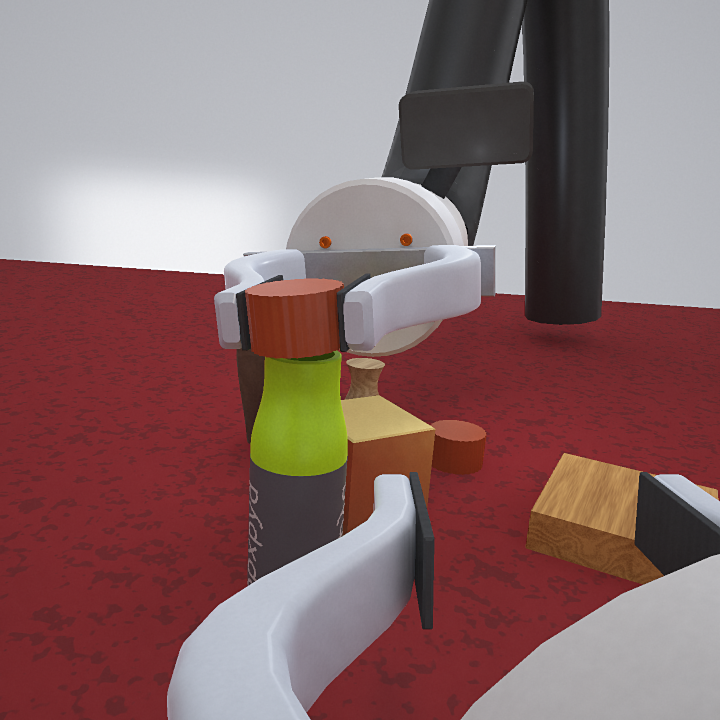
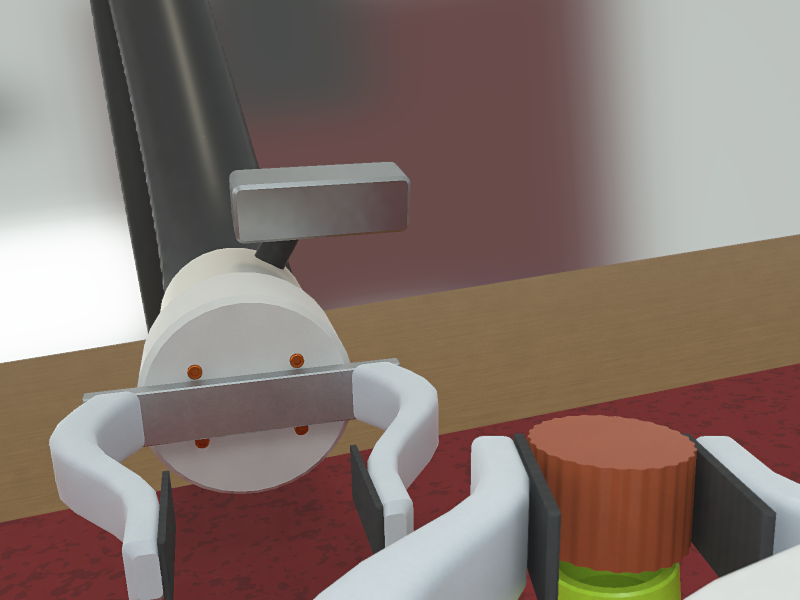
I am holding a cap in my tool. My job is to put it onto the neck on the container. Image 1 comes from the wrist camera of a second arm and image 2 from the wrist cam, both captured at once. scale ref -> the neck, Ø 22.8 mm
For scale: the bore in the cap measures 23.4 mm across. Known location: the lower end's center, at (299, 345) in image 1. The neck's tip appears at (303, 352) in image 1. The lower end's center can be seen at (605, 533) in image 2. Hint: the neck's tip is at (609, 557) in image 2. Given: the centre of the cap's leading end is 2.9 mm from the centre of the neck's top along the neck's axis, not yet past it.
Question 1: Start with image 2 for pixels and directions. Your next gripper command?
Swing the cap's upper end 6° left and 4° toward the camera, pivoting on its lower end. Move the cap 2.9 mm toward the camera. Then guide it straight on.
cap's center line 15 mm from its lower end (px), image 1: (295, 294)
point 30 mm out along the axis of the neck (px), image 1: (307, 251)
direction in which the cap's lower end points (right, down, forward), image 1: [0.06, 0.96, 0.28]
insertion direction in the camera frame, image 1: [-0.07, 0.96, 0.27]
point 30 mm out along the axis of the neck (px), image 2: (597, 392)
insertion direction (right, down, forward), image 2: [0.12, 0.97, 0.20]
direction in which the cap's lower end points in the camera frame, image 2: [0.00, 0.99, 0.16]
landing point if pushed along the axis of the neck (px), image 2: (606, 548)
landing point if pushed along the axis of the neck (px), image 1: (299, 354)
